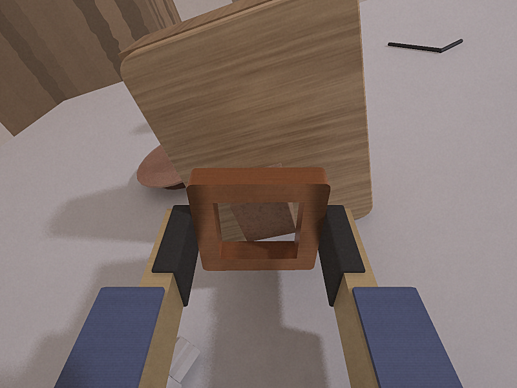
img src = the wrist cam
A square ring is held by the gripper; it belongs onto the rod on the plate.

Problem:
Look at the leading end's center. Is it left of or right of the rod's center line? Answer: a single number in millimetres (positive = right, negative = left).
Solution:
-3.0
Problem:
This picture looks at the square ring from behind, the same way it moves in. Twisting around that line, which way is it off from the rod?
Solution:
Clockwise.
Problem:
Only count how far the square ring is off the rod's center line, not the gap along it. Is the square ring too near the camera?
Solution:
Yes
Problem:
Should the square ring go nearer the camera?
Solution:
No
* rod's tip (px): (264, 220)
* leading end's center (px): (258, 215)
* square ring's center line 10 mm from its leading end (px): (258, 231)
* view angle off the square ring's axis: 45°
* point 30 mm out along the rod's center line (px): (265, 273)
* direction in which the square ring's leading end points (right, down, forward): [-0.01, -0.65, 0.76]
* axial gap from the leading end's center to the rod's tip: 2.6 mm
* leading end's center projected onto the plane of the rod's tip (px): (258, 211)
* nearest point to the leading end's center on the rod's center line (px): (264, 223)
